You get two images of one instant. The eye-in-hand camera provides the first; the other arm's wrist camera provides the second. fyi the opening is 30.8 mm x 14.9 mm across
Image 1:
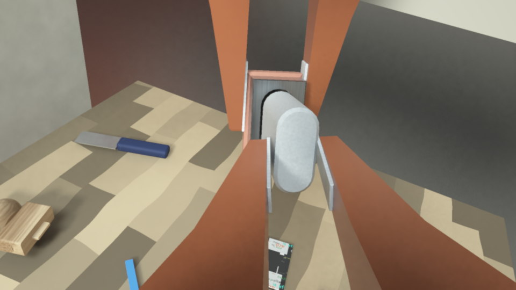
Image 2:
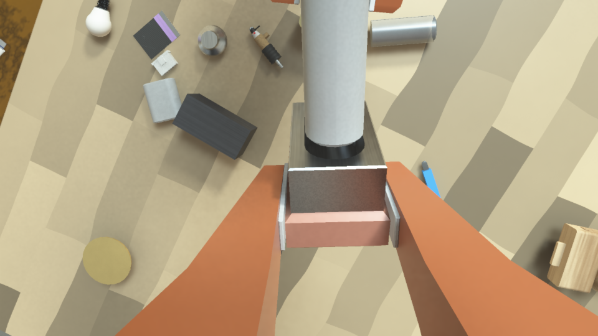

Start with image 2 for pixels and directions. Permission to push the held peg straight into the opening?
Yes. It's lined up and straight, so slide it straight in.
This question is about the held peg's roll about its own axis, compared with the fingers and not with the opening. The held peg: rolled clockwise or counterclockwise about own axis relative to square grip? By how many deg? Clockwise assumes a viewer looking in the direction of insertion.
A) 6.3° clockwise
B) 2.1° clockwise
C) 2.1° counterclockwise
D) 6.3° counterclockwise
A
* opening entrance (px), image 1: (277, 125)
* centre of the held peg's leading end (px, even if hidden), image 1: (278, 126)
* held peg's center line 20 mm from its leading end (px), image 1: (287, 139)
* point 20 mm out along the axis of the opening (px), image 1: (286, 138)
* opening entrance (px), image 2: (332, 129)
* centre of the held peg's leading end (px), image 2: (332, 121)
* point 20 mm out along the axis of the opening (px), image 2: (332, 54)
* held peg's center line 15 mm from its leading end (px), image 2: (332, 64)
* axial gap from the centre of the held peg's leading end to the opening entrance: 2.4 mm
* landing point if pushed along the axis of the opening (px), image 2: (332, 129)
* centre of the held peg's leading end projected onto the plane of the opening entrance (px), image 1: (277, 125)
